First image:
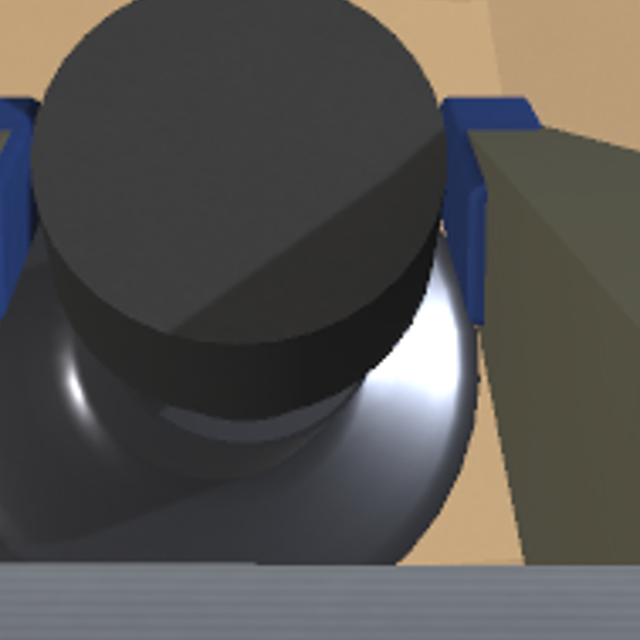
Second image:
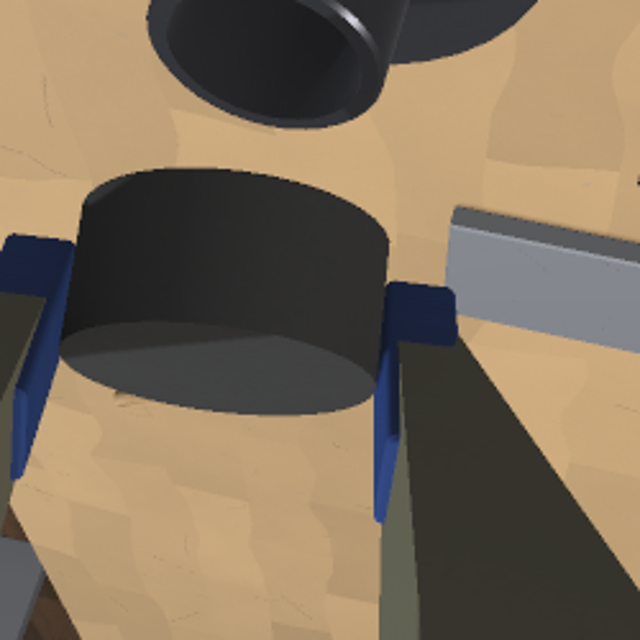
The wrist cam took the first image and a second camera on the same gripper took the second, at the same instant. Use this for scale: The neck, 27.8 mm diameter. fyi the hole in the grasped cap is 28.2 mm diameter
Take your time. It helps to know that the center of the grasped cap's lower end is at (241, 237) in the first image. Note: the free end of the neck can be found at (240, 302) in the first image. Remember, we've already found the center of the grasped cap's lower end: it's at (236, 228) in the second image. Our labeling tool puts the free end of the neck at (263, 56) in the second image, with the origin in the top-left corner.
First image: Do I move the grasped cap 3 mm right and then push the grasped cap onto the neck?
No. Swing the grasped cap's rear end 9° right and 10° down in the image, pivoting on its leading end. Then make that move, and guide it straight on.
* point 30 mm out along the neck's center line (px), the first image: (296, 218)
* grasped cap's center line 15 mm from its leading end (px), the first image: (238, 155)
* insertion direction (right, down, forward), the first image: [-0.14, 0.29, 0.95]
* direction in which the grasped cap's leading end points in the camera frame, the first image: [0.02, 0.46, 0.89]
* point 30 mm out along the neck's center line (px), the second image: (185, 279)
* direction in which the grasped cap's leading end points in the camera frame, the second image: [0.10, -0.94, 0.33]
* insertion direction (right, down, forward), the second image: [0.25, -0.83, 0.49]
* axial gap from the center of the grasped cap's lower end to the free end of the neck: 22 mm
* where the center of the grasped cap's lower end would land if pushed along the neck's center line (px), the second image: (291, 65)
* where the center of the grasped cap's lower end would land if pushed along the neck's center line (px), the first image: (205, 297)
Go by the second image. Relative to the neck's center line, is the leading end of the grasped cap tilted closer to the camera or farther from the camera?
closer
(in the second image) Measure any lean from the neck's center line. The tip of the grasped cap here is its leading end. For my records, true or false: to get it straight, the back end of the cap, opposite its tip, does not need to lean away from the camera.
True
